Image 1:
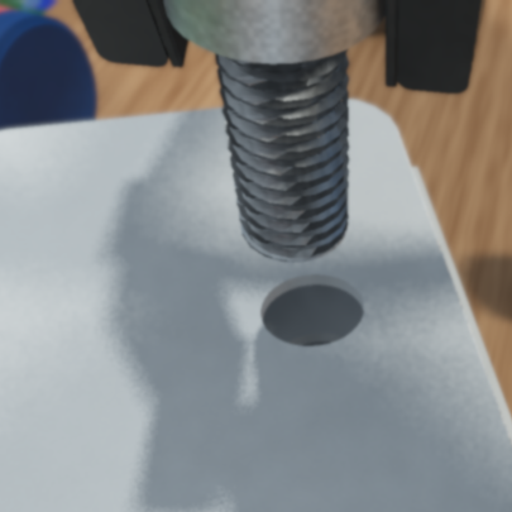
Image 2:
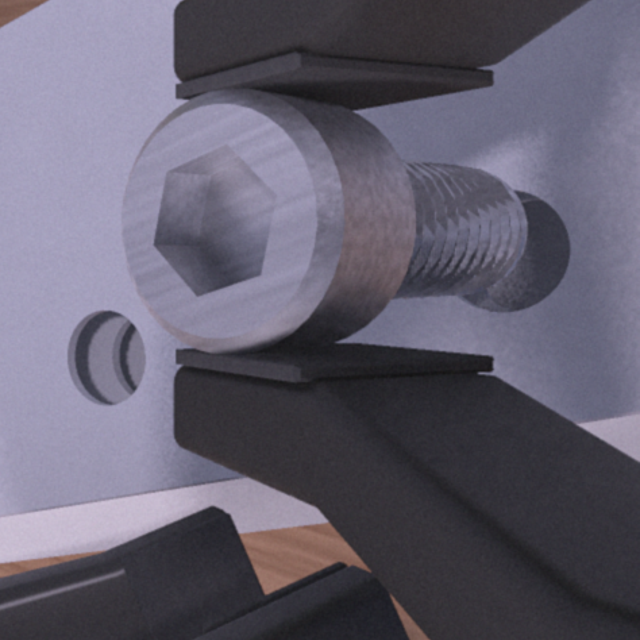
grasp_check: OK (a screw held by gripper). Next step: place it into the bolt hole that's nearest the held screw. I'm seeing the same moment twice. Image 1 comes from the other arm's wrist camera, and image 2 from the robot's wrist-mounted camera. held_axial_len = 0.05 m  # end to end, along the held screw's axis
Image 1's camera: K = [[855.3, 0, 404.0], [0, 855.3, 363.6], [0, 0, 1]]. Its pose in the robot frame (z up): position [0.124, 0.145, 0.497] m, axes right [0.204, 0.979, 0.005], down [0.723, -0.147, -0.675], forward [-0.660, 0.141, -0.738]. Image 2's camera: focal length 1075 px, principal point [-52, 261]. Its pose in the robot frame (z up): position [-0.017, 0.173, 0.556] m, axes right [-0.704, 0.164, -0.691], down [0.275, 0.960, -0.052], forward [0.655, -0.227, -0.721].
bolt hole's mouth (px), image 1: [312, 308]
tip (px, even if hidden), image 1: [295, 225]
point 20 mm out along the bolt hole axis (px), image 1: [302, 207]
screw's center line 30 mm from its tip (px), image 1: [281, 42]
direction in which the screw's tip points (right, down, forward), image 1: [-0.05, 0.58, 0.81]
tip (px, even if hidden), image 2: [462, 231]
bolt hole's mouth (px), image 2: [500, 250]
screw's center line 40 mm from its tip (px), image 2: [272, 223]
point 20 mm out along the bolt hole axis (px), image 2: [447, 240]
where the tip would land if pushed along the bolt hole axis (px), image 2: [505, 240]
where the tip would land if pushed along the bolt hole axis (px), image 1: [304, 306]

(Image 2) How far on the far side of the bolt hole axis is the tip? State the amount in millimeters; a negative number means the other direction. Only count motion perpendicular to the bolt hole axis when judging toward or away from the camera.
-0.2

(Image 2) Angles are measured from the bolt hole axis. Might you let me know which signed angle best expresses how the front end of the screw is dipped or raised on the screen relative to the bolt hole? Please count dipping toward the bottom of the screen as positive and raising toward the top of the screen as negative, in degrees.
-4°

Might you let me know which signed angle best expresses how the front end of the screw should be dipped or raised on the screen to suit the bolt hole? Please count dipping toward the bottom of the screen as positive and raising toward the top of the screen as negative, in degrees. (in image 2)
+4°

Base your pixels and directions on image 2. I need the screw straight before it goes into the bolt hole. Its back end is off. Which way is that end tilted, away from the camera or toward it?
Away from the camera.

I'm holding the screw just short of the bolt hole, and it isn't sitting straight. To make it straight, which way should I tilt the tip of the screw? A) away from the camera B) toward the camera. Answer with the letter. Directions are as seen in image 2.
A

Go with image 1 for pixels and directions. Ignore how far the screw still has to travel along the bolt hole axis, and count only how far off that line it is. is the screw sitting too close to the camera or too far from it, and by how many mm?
too far from the camera, 0.8 mm
